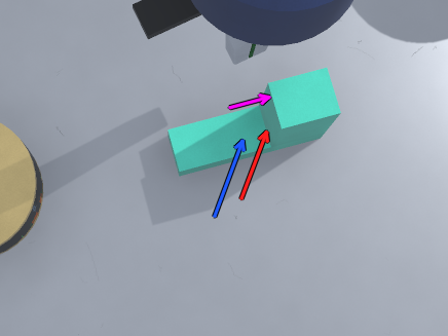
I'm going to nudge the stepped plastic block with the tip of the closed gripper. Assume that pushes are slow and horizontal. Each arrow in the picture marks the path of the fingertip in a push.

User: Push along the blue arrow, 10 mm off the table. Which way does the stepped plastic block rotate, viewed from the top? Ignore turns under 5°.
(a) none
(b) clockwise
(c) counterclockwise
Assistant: b
